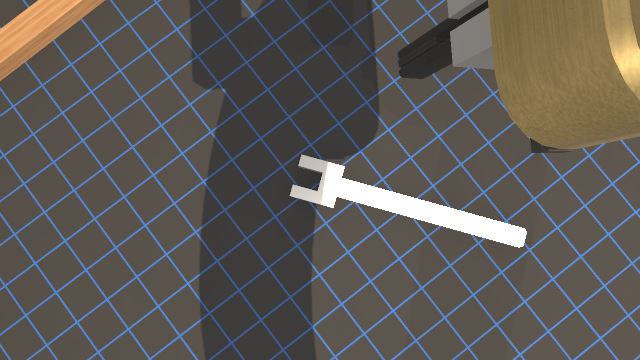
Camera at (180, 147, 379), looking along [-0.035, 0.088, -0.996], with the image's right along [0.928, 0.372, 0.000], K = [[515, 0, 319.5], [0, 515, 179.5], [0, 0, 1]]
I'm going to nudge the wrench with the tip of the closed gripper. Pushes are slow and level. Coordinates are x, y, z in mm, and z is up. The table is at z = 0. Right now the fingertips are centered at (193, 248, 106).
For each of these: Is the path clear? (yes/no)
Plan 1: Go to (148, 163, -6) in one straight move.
no
